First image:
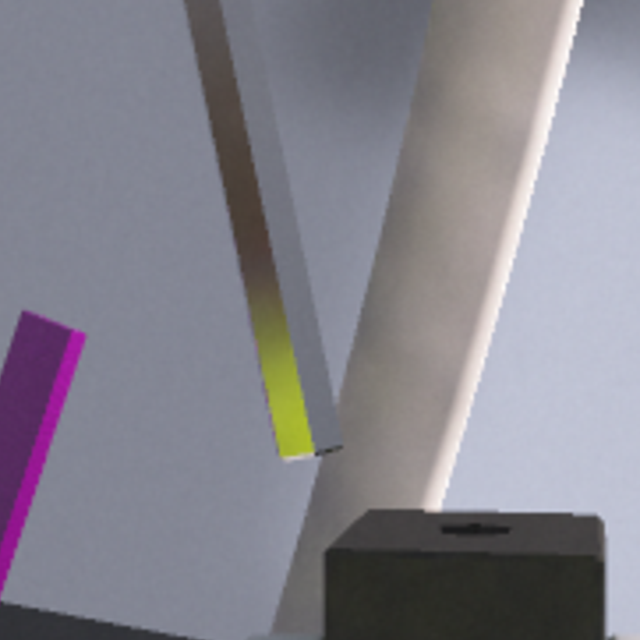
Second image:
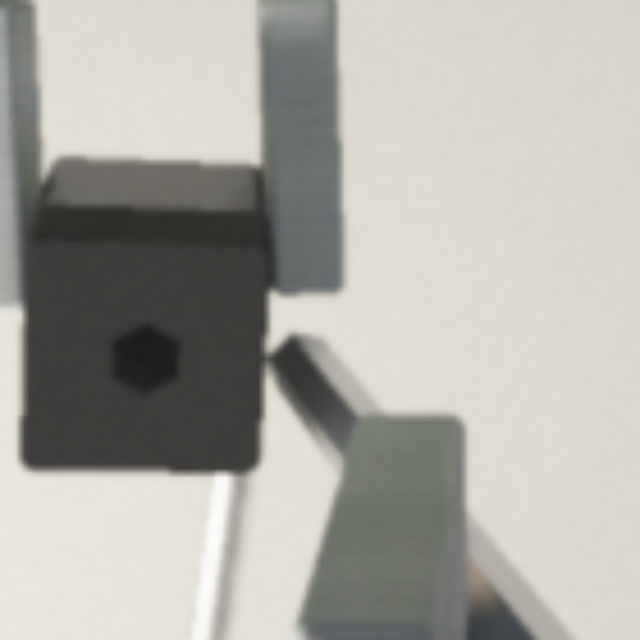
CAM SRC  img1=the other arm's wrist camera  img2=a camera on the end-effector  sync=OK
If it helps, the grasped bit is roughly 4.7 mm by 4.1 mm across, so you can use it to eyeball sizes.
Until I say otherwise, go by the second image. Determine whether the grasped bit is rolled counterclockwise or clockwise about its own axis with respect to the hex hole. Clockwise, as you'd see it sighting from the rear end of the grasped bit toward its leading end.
Counterclockwise
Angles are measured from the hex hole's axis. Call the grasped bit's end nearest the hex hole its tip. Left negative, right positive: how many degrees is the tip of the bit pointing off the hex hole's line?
-11.9°
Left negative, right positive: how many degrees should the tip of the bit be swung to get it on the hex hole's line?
11.9°
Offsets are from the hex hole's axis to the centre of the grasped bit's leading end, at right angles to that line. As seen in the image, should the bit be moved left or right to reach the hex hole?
Left
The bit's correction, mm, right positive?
-10.6 mm
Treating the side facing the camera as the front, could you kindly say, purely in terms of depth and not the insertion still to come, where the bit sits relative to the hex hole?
In front of it
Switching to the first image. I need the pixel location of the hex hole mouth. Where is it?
(474, 529)
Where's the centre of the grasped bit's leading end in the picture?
(311, 454)
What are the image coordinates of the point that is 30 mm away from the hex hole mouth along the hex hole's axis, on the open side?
(480, 64)
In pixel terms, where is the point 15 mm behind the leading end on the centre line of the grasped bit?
(263, 224)
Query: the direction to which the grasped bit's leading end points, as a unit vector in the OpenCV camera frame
[0.19, 0.98, 0.09]
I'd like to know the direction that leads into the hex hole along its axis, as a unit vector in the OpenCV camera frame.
[-0.01, 1.00, 0.09]
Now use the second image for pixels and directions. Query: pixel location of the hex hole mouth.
(145, 358)
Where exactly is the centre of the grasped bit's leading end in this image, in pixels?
(297, 360)
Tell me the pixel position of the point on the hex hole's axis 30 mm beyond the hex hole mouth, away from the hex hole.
(128, 539)
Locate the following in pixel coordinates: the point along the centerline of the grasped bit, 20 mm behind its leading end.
(379, 466)
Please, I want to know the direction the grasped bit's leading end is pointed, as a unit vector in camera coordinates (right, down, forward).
[-0.38, -0.22, 0.90]
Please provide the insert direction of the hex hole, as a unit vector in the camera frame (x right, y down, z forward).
[-0.18, -0.23, 0.95]
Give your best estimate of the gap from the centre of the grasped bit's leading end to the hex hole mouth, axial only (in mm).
4.9 mm
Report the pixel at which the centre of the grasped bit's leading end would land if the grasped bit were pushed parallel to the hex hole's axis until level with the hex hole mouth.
(294, 337)
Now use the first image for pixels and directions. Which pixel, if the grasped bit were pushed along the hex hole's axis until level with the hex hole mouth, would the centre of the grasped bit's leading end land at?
(310, 530)
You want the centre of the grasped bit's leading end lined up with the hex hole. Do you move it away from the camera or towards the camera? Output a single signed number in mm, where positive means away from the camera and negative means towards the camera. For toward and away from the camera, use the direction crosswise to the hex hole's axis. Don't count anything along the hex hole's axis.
+0.6
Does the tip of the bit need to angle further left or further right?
Further left
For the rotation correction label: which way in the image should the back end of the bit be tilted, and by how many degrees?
Right, 11.9°
